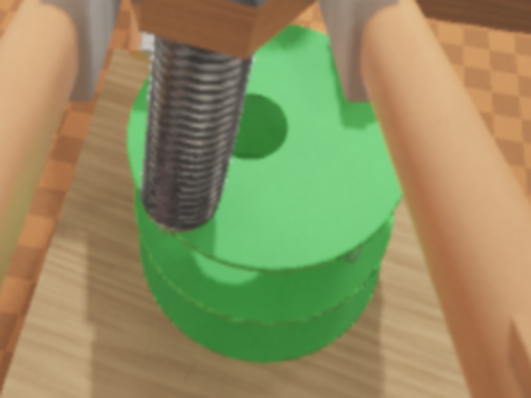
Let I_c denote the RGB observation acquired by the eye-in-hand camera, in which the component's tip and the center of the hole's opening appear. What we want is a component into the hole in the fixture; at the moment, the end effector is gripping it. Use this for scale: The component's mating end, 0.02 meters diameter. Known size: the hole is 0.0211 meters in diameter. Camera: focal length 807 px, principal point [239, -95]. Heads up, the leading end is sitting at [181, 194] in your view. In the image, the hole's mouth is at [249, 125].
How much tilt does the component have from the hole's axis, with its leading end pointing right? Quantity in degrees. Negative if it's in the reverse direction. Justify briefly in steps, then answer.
Leading end at [181, 194]
50 mm back along its center line: [200, 72]
If it were straight, that would be at [174, 64]
The difference has a component of 25.6 px right
At about 5.01 px/mm, that's 25.6 / 5.01 = 5.1 mm
Its tail end leans asin(5.1 / 50) = 6° that way, so its leading end points left
So: -6

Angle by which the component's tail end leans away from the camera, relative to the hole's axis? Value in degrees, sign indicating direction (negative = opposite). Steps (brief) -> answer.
Leading end at [181, 194]
50 mm back along its center line: [200, 72]
If it were straight, that would be at [174, 64]
The difference has a component of 7.4 px toward the camera
At about 4.05 px/mm, that's 7.4 / 4.05 = 1.8 mm
Its tail end leans asin(1.8 / 50) = 2° that way, so its leading end points away from the camera
So: -2

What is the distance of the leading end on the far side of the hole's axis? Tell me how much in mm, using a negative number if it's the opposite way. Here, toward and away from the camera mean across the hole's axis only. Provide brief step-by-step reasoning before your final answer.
Leading end at [181, 194], hole at [249, 125]
Gap along the axis ≈ 6.9 mm
Pushed straight in, it lands at [181, 208]
Its miss has a component of 83.3 px toward the camera
Scale that way ≈ 3.48 px/mm
Offset = 83.3 / 3.48 = 23.9 mm
So: -23.9

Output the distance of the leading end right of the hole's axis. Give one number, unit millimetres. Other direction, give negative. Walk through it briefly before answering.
Leading end at [181, 194], hole at [249, 125]
Gap along the axis ≈ 6.9 mm
Pushed straight in, it lands at [181, 208]
Its miss has a component of 66.9 px left
Scale that way ≈ 3.87 px/mm
Offset = 66.9 / 3.87 = 17.3 mm
So: -17.3

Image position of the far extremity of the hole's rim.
[248, 92]

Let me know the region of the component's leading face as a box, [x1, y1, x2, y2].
[143, 160, 218, 230]

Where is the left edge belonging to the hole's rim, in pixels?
[210, 125]

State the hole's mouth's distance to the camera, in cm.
22.6 cm

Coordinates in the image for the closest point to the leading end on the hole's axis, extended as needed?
[250, 110]
